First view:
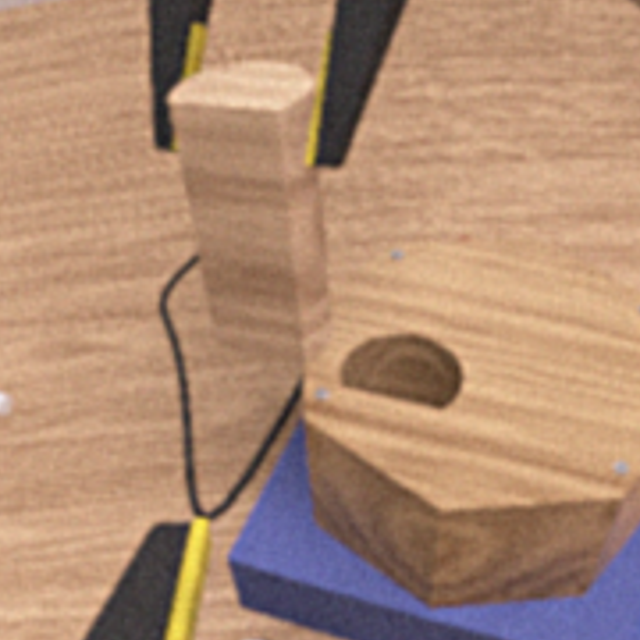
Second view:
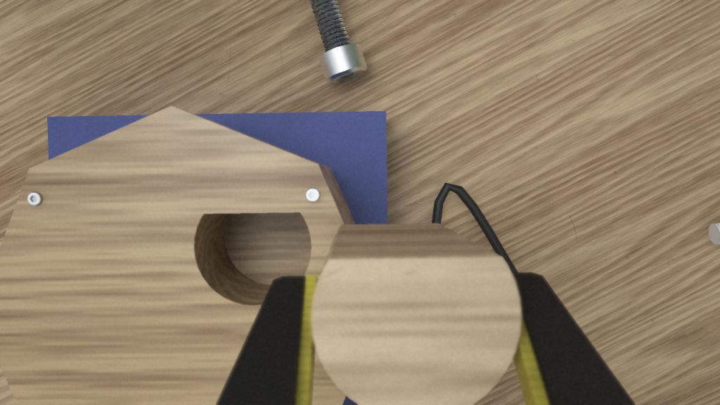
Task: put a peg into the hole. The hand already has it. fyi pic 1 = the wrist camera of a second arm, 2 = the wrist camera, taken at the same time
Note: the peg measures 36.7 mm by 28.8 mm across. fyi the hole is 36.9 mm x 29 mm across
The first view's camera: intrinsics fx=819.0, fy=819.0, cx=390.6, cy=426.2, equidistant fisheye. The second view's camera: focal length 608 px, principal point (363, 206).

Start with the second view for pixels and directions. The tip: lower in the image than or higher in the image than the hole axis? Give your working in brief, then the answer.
Tip at (390, 257), hole at (252, 246)
Gap along the axis ≈ 0.8 mm
Pushed straight in, it lands at (389, 257)
Its miss has a component of 10.0 px toward the bottom of the picture
Scale that way ≈ 3.2 px/mm
Offset = 10.0 / 3.2 = 3.1 mm
Final answer: lower
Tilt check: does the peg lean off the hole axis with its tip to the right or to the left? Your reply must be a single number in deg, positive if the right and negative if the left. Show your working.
Tip at (390, 257)
50 mm back along its center line: (402, 285)
If it were straight, that would be at (394, 284)
The difference has a component of 7.7 px to the right
At about 4.4 px/mm, that's 7.7 / 4.4 = 1.8 mm
Its rear end leans asin(1.8 / 50) = 2° that way, so its tip points to the left
Final answer: -2
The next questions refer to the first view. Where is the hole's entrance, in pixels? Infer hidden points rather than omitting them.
(401, 374)
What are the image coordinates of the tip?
(274, 334)
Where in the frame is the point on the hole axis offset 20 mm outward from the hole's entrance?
(403, 322)
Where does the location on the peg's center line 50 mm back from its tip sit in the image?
(254, 196)
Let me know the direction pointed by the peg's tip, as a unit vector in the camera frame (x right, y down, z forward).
[0.02, 0.68, 0.73]
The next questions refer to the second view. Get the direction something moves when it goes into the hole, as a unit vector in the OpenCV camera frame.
[0.02, -0.04, 1.00]
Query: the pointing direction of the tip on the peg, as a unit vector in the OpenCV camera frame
[-0.01, -0.04, 1.00]
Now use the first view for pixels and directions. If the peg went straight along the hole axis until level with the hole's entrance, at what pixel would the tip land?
(274, 336)
